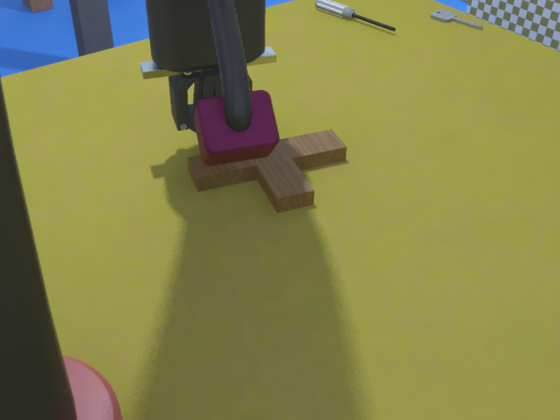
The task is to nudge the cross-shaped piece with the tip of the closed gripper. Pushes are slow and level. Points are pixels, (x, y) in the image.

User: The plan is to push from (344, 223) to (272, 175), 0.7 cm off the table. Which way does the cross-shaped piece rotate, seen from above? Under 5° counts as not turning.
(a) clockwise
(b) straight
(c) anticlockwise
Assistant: a
